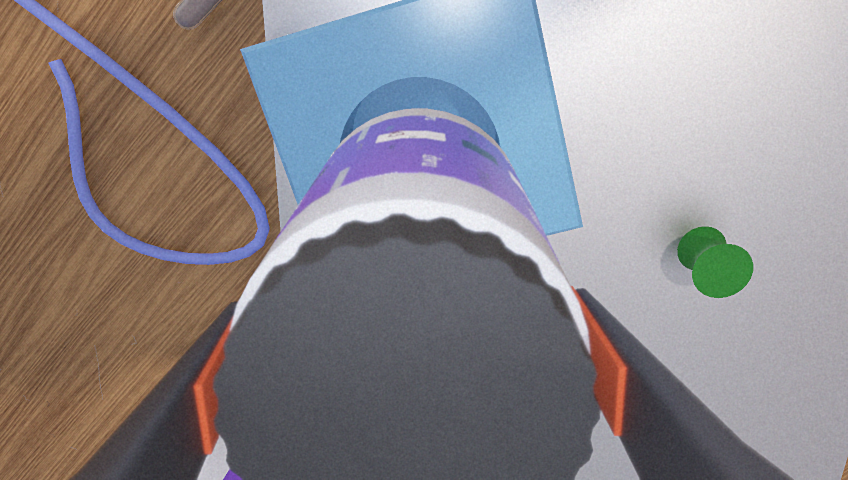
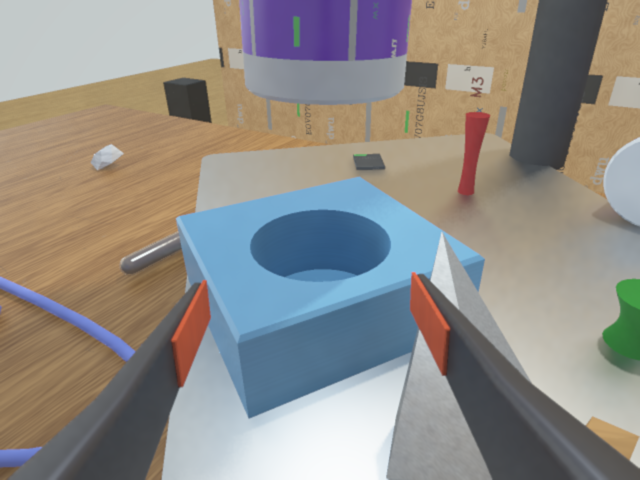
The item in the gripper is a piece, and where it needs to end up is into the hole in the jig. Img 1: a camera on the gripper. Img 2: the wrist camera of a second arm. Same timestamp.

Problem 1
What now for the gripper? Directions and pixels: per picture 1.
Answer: Shift the piece 4 mm left and 2 mm down in the image. Then push it straight in.
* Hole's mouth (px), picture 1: (419, 159)
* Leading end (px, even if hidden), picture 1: (419, 209)
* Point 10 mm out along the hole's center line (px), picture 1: (418, 165)
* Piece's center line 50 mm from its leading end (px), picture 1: (415, 269)
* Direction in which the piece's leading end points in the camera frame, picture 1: [0.01, -0.35, 0.94]
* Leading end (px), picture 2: (324, 88)
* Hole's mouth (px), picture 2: (320, 240)
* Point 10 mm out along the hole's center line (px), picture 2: (319, 223)
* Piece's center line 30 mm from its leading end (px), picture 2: (325, 9)
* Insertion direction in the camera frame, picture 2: [0.02, 0.86, 0.51]
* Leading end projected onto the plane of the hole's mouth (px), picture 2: (326, 237)
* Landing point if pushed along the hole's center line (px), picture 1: (428, 154)
